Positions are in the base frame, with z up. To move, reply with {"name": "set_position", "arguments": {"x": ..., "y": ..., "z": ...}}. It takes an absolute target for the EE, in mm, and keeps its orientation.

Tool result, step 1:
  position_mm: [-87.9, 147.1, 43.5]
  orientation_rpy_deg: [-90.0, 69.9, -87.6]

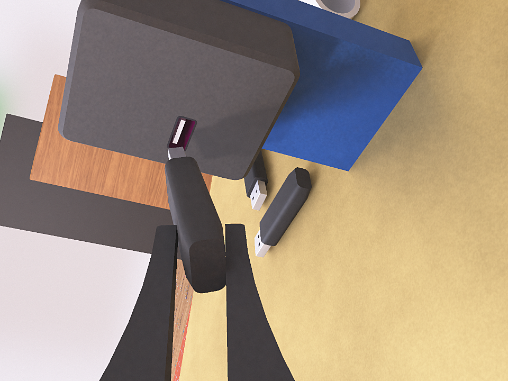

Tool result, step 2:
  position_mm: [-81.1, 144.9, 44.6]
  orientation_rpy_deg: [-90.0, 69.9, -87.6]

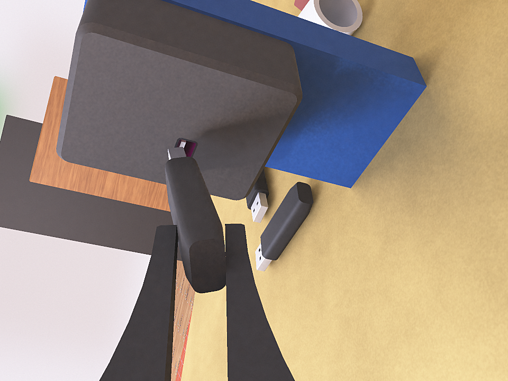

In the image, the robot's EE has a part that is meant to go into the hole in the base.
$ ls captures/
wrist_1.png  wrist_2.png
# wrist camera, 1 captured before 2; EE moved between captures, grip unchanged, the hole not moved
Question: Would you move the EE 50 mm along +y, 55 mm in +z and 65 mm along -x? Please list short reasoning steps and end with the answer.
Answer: Now at [-81.1, 144.9, 44.6]
Move by [-65.0, 50.0, 55.0]
x: -81.1 - 65.0 = -146.1
y: 144.9 + 50.0 = 194.9
z: 44.6 + 55.0 = 99.6
So: {"name": "set_position", "arguments": {"x": -146.1, "y": 194.9, "z": 99.6}}
